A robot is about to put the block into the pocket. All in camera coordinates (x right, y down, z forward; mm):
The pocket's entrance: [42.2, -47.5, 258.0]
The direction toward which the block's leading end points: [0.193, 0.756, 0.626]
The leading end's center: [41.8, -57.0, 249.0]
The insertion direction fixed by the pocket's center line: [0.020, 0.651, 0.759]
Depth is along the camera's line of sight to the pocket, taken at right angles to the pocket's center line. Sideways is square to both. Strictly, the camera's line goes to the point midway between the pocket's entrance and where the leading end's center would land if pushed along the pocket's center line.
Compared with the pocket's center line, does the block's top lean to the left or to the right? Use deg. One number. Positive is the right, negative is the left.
-11.6

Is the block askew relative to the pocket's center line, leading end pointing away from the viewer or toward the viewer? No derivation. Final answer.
toward

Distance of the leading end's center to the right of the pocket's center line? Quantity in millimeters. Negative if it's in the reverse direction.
0

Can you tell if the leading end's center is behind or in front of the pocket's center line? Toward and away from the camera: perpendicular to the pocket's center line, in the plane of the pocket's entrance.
behind
